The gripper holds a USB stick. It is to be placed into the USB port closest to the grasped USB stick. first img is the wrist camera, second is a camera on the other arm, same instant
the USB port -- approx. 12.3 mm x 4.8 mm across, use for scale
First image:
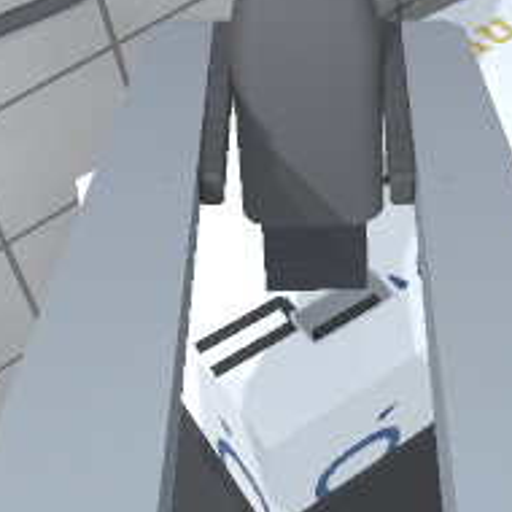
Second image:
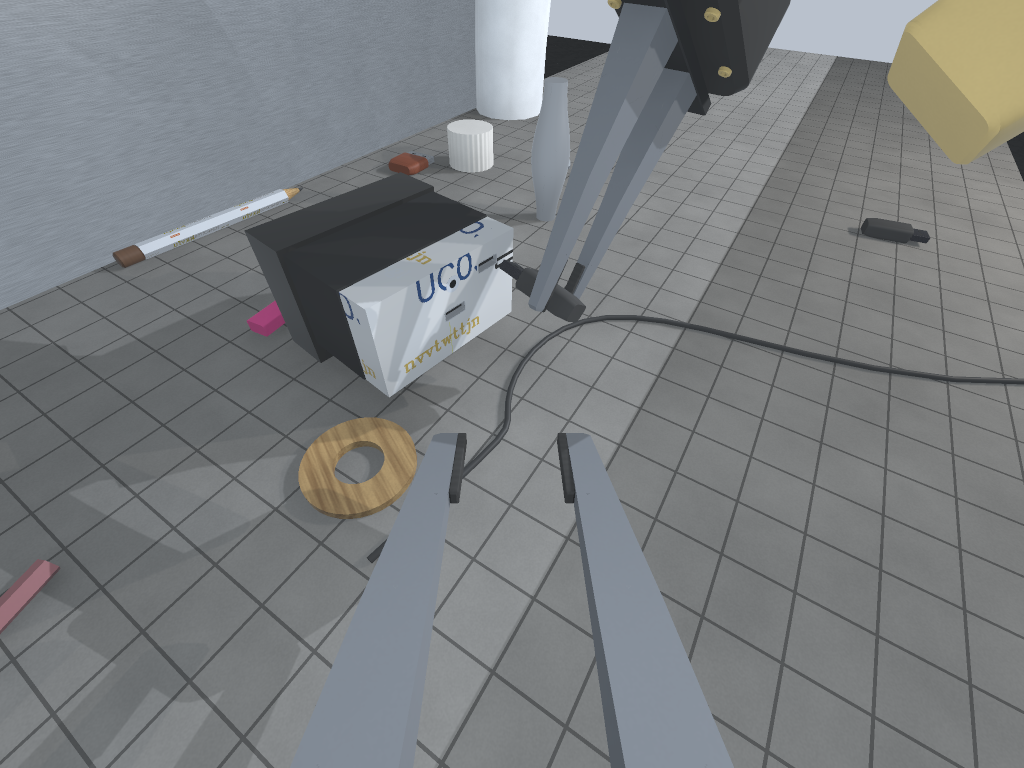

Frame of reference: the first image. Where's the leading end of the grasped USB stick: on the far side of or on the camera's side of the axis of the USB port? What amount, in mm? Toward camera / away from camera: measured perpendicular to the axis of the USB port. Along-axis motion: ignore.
3 mm to the camera's side
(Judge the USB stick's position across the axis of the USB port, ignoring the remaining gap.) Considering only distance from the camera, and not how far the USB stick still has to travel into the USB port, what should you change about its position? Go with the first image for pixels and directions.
Move it farther from the camera
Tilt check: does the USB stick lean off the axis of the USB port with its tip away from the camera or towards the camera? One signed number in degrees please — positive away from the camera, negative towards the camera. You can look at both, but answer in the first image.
-7.8
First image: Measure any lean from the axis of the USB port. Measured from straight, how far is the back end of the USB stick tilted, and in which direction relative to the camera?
7.8°, away from the camera
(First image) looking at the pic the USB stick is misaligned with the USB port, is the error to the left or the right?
to the left
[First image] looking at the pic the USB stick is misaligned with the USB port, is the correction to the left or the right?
to the right
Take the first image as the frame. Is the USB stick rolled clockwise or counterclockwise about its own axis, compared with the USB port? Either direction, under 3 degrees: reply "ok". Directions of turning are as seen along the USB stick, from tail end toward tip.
Clockwise
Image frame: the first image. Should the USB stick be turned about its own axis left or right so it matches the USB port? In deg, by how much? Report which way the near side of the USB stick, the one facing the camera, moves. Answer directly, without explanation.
34.7 degrees right
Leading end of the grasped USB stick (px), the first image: (317, 278)
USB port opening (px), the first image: (343, 305)
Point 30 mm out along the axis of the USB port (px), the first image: (347, 129)
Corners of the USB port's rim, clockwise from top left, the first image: (291, 315), (370, 269), (393, 295), (314, 343)
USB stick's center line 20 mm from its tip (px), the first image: (310, 140)
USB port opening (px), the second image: (487, 263)
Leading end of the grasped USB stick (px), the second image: (507, 265)
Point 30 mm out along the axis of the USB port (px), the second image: (537, 288)
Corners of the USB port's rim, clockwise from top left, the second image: (478, 264), (496, 253), (496, 262), (478, 273)
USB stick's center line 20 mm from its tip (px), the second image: (539, 287)
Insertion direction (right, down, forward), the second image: [-0.76, -0.48, 0.43]
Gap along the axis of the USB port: 9 mm
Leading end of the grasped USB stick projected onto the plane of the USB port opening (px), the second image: (493, 258)
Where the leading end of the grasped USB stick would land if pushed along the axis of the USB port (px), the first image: (316, 325)
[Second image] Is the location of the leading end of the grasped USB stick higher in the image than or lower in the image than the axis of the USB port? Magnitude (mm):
3 mm higher
